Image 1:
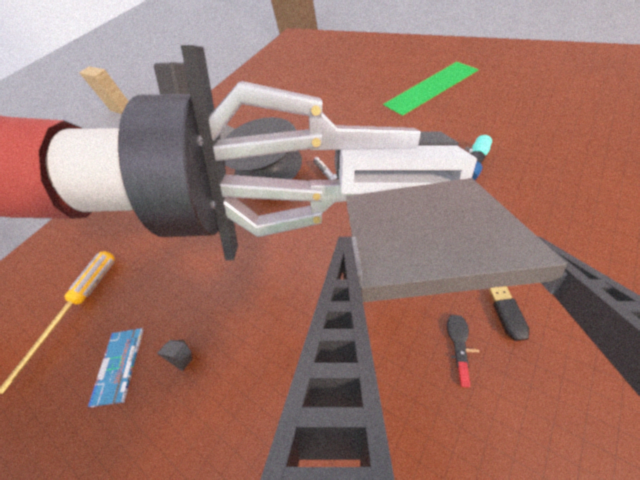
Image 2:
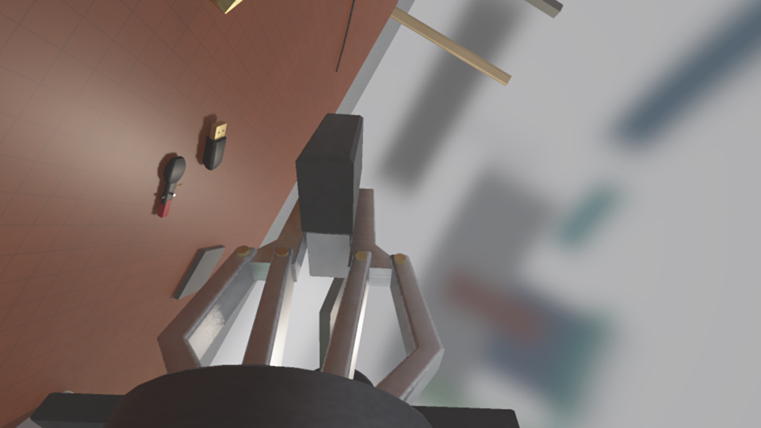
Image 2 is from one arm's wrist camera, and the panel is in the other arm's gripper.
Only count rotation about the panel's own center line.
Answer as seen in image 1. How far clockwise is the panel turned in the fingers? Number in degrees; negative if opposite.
-9
